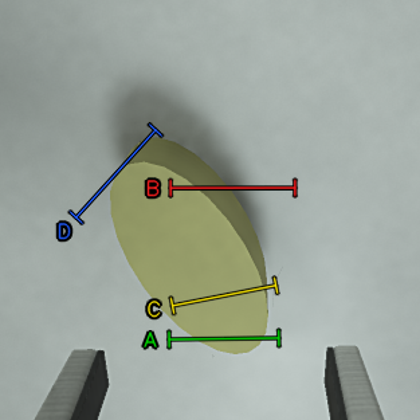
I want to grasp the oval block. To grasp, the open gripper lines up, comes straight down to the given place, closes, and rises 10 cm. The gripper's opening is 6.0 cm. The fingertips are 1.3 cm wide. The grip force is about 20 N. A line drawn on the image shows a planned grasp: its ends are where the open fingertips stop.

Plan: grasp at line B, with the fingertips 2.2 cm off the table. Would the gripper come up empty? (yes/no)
yes
